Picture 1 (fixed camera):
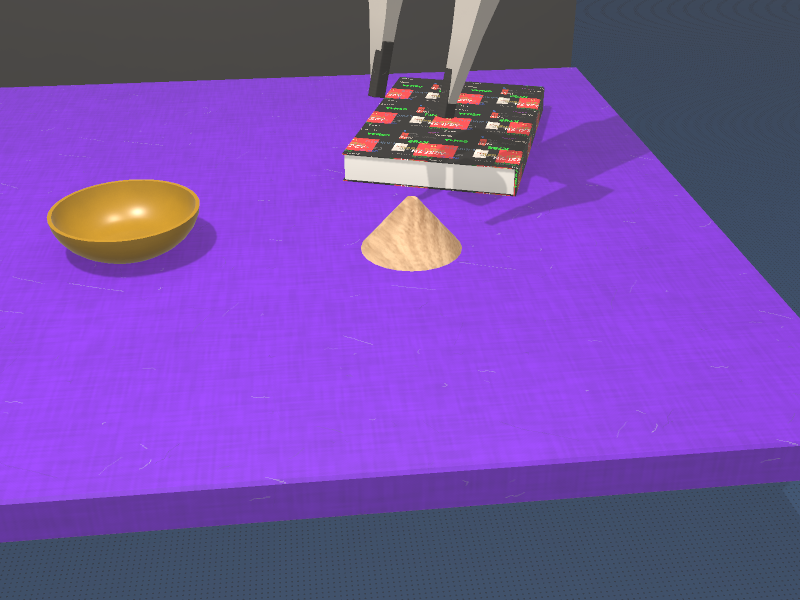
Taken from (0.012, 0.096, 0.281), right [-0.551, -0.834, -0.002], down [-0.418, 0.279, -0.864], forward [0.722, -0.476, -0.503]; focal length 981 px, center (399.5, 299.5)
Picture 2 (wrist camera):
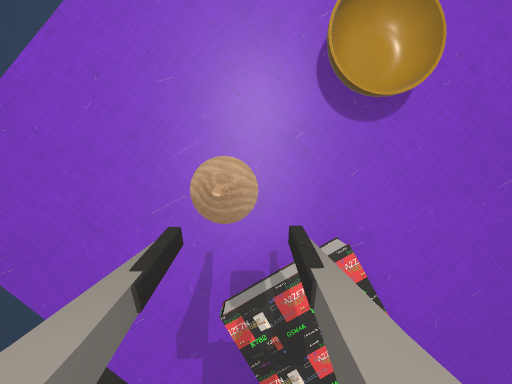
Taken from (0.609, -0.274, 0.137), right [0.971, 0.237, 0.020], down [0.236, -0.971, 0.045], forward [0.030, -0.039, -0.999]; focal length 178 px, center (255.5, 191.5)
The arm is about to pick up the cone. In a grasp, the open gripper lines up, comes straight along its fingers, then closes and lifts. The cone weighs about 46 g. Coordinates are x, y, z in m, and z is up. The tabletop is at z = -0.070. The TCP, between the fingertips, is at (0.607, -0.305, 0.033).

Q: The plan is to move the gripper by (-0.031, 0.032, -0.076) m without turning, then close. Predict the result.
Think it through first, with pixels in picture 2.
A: Open fingertips: (188, 175) and (251, 175)
Their height above the table: 0.027 m
Way in: clear.
The fingers overlap it by 0.012 m from their tips.
They meet a corner or a slope.
That's too steep for friction to hold.
Answer: It slips out of the fingers as they lift.
